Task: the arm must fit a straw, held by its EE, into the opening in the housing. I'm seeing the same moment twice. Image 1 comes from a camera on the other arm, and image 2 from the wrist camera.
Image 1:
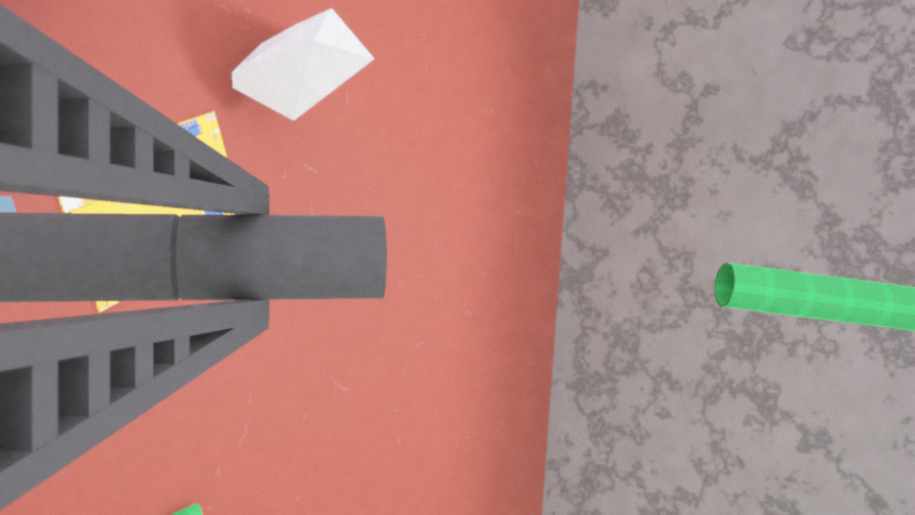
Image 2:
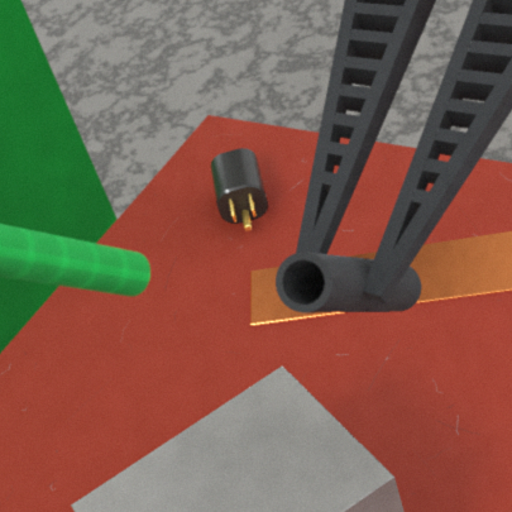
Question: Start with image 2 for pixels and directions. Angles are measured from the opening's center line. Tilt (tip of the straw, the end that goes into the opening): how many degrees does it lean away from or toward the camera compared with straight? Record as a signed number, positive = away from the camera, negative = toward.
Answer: -6°
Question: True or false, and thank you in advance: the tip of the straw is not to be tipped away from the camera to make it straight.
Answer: False
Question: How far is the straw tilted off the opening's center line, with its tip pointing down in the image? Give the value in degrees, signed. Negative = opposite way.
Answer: 5
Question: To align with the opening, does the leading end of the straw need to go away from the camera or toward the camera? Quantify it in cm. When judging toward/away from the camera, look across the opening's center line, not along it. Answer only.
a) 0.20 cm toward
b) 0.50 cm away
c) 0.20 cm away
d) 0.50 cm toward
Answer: d
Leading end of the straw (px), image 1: (724, 284)
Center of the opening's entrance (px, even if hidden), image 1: (382, 257)
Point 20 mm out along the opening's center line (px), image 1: (502, 257)
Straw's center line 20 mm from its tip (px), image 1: (828, 297)
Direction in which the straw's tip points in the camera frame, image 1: [-0.98, -0.12, -0.13]
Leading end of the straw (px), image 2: (132, 274)
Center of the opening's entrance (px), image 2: (303, 282)
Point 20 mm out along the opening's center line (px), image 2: (262, 280)
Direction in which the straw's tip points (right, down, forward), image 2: [0.69, 0.17, 0.70]
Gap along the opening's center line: 6.09 cm
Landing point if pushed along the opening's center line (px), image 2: (282, 281)
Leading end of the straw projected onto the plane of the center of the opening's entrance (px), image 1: (382, 287)
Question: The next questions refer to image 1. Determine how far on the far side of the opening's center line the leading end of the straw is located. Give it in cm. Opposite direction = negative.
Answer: 0.11
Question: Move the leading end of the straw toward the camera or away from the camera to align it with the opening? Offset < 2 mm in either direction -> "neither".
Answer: neither
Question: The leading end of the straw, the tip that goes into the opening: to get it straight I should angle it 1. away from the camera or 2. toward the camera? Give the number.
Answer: 2
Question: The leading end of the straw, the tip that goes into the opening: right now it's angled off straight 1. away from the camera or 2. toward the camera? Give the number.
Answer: 1
